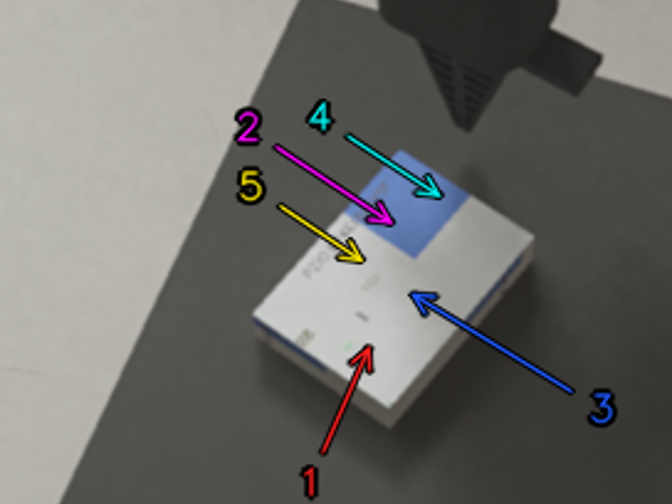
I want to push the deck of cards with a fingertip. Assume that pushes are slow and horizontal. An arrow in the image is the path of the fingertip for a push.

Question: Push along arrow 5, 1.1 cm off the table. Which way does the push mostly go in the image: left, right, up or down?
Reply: right

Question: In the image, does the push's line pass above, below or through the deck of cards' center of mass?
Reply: Through it

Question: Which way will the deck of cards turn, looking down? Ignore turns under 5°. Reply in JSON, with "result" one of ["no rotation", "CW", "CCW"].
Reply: {"result": "no rotation"}
